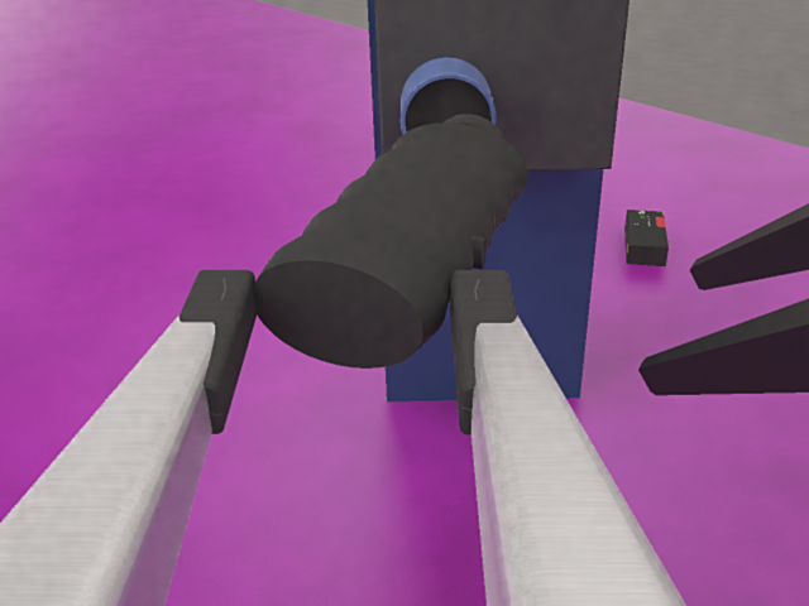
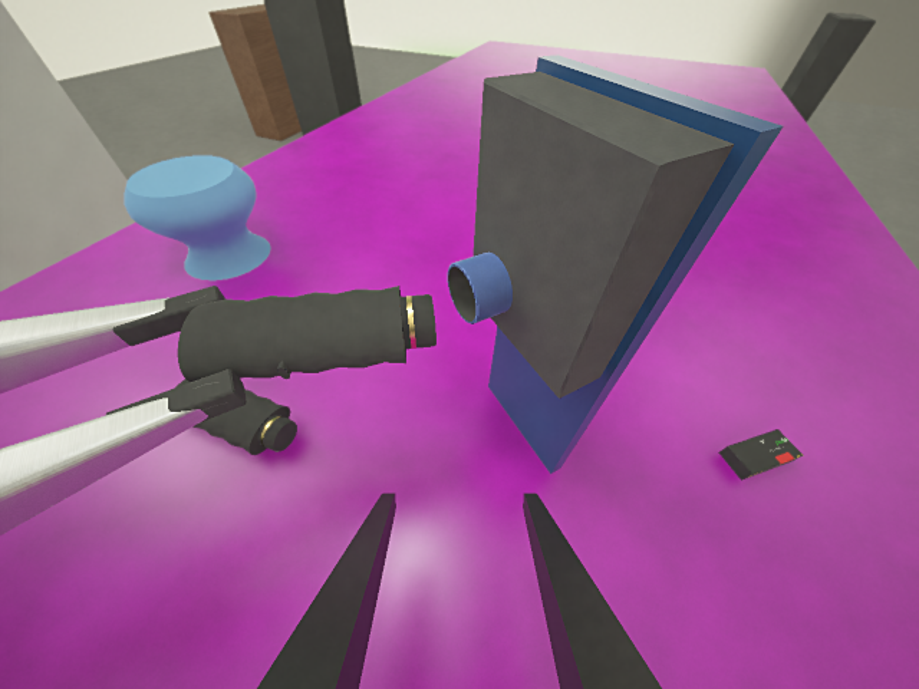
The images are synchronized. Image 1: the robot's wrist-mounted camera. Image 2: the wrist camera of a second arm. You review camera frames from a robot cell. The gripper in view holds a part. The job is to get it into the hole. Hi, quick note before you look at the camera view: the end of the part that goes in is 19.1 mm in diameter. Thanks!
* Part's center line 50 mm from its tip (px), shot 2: (290,333)
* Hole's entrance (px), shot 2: (461,294)

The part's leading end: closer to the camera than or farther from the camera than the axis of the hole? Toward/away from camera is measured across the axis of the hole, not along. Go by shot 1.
Farther

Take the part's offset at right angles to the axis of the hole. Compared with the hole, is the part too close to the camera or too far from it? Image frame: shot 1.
Too far
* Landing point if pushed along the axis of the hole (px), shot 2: (467,307)
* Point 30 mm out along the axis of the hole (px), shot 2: (387,320)
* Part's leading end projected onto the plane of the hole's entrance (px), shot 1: (466,132)

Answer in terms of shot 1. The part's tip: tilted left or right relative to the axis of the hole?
Right

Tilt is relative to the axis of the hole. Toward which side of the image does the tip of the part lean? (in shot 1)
Right
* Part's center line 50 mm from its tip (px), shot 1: (397,240)
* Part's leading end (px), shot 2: (433,320)
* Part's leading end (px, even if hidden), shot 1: (470,152)
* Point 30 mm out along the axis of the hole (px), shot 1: (454,165)
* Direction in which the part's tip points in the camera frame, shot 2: [0.99, -0.10, 0.12]
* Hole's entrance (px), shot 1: (448,121)

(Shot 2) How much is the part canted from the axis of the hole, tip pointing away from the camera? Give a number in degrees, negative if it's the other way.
-14

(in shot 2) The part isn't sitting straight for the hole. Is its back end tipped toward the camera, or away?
Away

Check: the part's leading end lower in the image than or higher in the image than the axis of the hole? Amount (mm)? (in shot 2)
Lower, 5 mm

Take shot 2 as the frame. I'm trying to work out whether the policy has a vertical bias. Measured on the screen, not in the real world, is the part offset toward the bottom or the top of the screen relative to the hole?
Bottom
